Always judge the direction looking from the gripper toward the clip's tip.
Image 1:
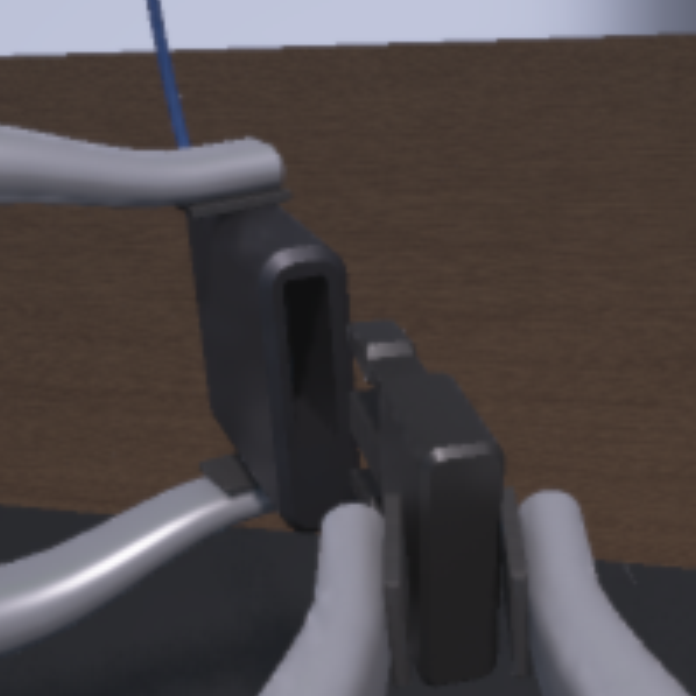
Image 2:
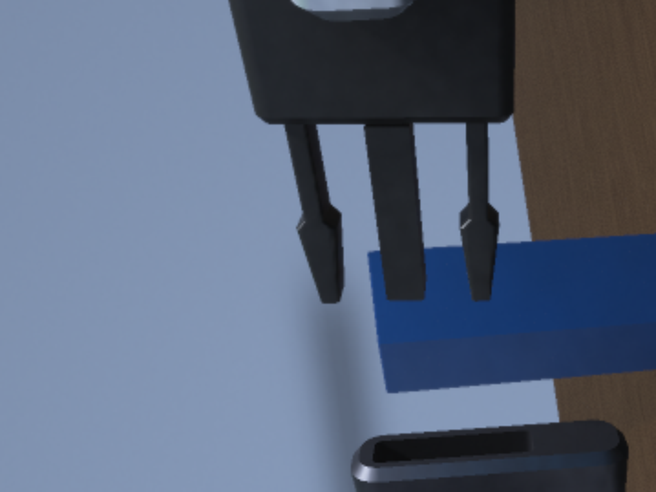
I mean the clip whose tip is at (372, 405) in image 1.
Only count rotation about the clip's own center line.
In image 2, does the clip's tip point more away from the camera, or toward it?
away
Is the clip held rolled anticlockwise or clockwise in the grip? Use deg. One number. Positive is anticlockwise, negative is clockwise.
-4
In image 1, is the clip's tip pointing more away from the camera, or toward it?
away
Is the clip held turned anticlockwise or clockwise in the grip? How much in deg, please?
clockwise, 4°
